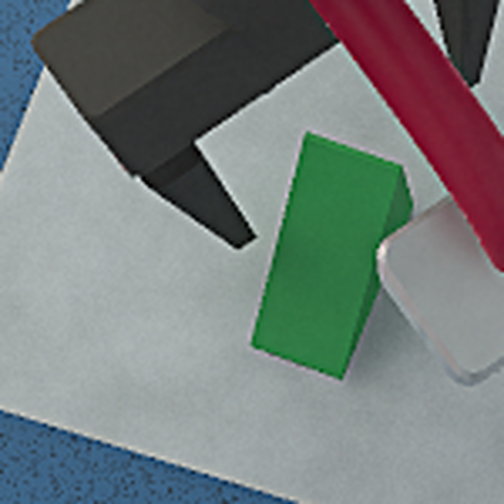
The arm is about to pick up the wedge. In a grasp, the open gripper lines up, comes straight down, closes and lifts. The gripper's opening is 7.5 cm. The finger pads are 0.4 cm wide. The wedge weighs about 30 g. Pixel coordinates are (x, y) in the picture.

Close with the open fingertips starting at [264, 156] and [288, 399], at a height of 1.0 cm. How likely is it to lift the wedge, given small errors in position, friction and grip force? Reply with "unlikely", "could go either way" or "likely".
unlikely
